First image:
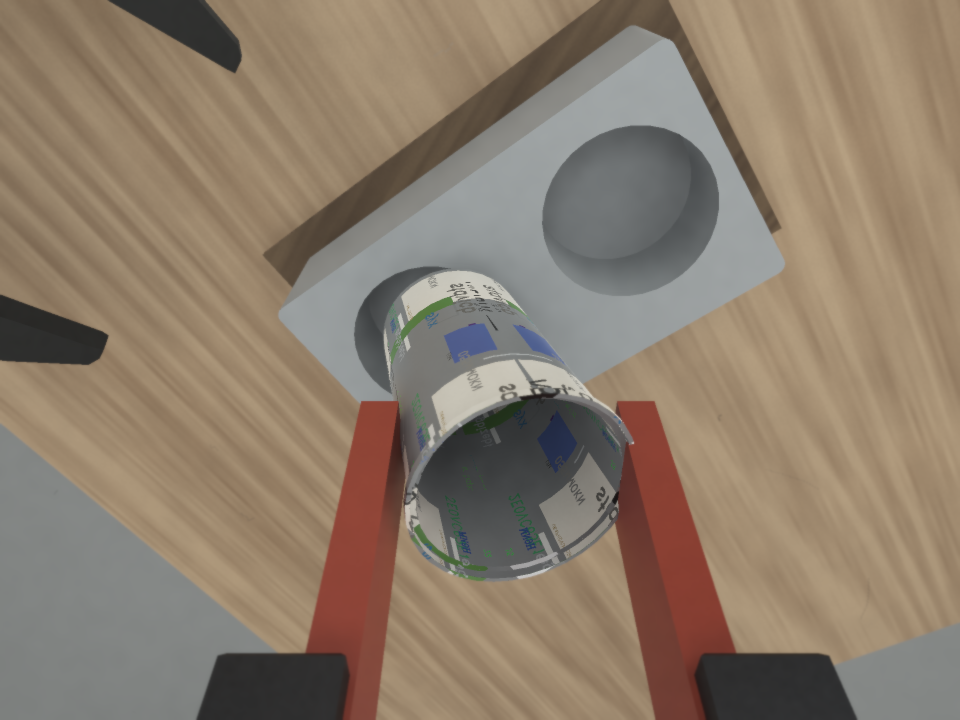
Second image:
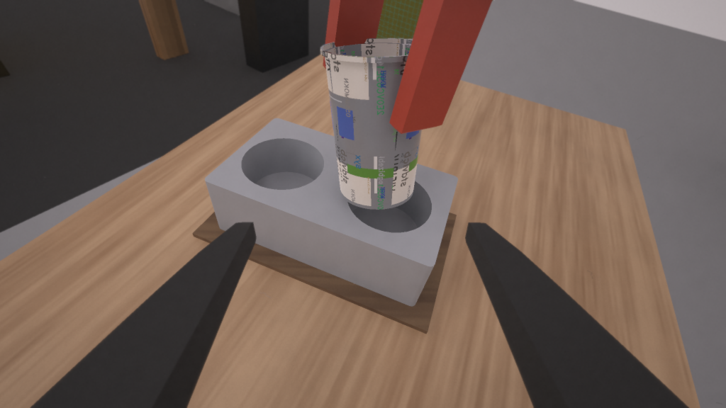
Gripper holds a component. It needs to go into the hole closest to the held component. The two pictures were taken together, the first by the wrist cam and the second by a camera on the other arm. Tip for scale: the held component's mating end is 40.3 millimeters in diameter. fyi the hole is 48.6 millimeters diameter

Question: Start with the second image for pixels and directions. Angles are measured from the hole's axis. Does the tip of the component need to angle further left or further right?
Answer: Further left
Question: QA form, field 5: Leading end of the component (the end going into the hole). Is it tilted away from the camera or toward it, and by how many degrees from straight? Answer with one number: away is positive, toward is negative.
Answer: -10°
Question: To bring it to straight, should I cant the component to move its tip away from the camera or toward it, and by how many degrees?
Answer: Tip away from the camera, 10°
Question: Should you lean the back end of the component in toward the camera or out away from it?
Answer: toward
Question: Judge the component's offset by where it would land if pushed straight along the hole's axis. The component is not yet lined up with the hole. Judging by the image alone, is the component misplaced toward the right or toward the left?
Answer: Toward the left
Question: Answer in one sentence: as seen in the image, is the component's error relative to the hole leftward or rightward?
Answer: Its error is leftward.
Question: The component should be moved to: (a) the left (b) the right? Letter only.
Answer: b
